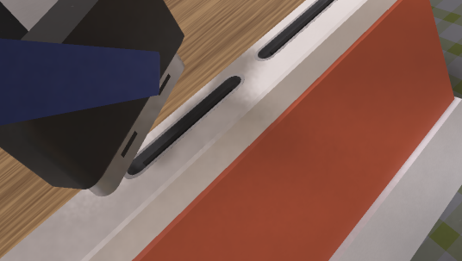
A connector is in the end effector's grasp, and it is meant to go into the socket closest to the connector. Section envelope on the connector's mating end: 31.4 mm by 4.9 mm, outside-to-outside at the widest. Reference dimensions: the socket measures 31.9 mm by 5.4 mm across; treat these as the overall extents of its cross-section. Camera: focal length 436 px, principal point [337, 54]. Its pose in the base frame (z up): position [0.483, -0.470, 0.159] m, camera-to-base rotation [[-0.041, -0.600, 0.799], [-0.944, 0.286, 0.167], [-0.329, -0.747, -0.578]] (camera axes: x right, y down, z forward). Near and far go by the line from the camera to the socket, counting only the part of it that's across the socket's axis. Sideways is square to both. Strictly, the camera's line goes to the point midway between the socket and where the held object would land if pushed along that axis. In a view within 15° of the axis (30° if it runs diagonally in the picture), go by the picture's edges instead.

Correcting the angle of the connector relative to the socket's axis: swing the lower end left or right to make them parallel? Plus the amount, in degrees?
Right, 1 degree
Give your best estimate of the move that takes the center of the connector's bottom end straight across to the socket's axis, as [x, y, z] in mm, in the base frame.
[10.5, 0.3, 0.0]
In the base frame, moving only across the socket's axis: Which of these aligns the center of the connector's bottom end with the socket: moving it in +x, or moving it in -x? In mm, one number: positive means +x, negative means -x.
+10.5
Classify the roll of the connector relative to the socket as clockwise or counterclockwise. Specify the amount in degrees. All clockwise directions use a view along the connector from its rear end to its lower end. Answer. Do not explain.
Counterclockwise, 30 degrees
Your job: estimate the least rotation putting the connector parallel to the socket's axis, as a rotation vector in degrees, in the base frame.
[-8, 8, 0]
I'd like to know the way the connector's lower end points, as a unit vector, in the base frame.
[0.13, 0.14, -0.98]
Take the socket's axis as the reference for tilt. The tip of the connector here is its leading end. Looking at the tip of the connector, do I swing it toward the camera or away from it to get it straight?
Toward
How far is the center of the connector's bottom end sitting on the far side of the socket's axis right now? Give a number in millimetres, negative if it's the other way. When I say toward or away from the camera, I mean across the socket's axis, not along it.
-8.4
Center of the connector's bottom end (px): [144, 121]
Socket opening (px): [187, 121]
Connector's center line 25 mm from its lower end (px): [64, 27]
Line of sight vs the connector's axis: 49 degrees
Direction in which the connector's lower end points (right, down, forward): [0.19, 0.69, 0.70]
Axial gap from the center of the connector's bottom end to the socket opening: 11.5 mm
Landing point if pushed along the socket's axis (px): [176, 157]
